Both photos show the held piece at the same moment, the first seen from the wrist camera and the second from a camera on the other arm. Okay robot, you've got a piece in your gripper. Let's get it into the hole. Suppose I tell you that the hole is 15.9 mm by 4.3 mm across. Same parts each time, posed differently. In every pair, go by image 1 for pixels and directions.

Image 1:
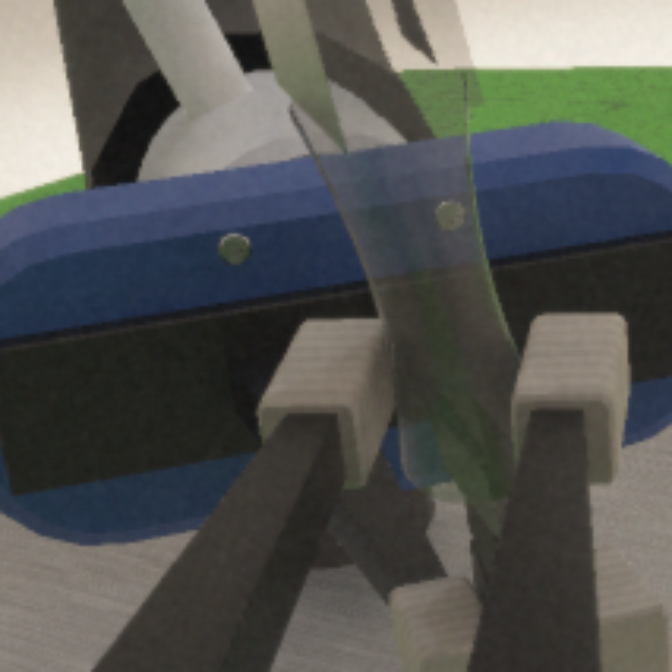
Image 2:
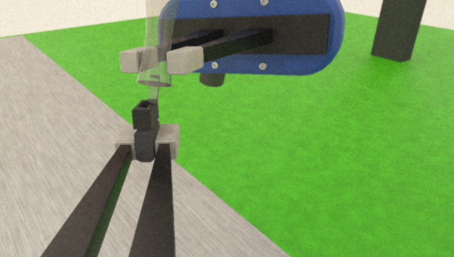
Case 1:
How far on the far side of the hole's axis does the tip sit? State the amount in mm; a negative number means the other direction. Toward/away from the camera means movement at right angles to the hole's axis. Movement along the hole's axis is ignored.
-3.5
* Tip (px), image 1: (495, 508)
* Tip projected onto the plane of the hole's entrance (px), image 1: (496, 514)

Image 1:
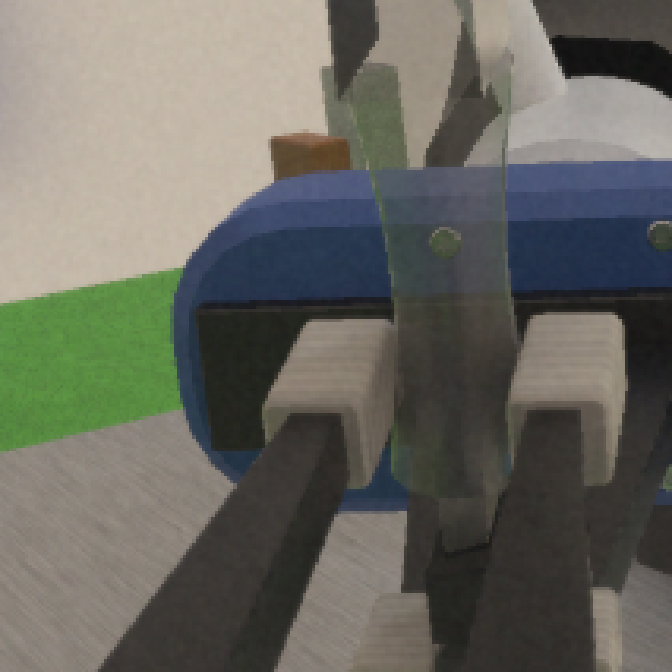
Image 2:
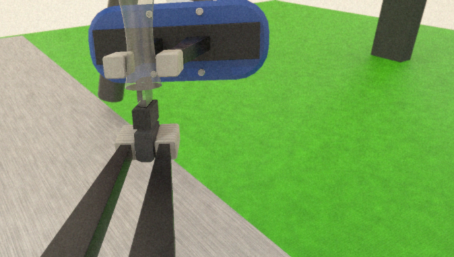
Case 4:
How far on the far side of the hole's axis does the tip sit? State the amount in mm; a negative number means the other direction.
0.0
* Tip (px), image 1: (475, 518)
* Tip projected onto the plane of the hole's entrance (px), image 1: (476, 519)

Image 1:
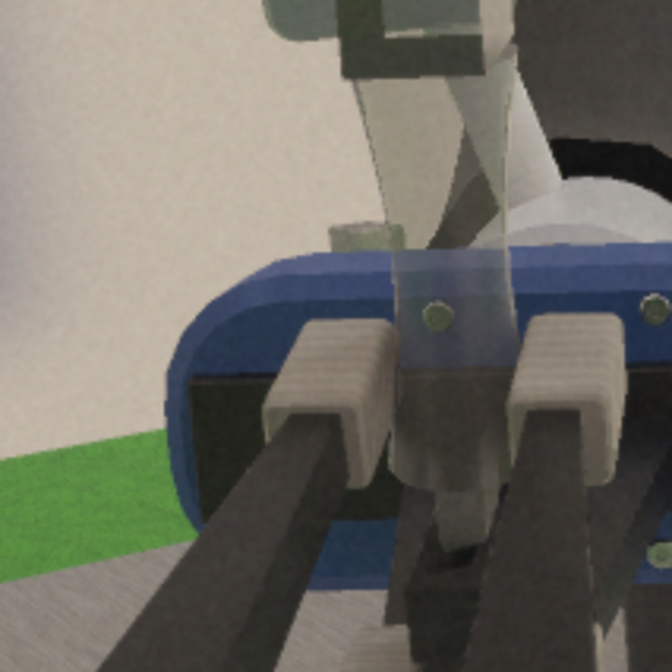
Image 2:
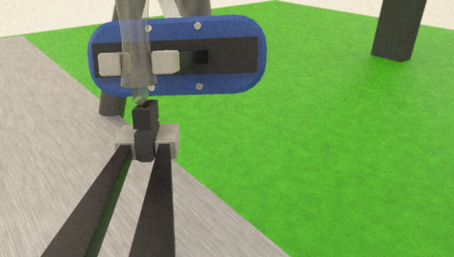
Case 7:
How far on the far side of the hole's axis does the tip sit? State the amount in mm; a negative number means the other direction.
0.8
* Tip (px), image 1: (473, 522)
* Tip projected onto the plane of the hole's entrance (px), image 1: (474, 536)

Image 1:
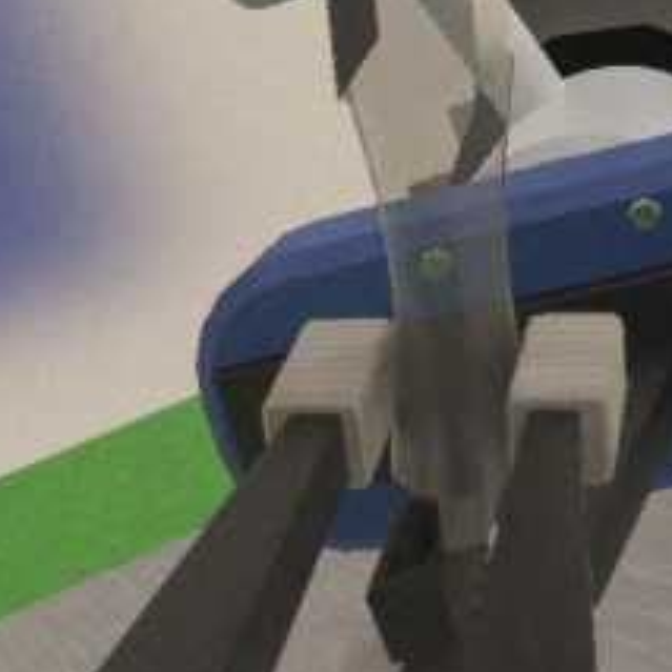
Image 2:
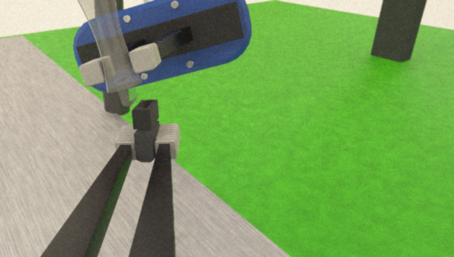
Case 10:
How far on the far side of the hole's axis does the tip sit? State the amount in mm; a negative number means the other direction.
-2.2
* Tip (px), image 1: (475, 518)
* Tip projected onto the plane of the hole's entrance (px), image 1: (477, 523)
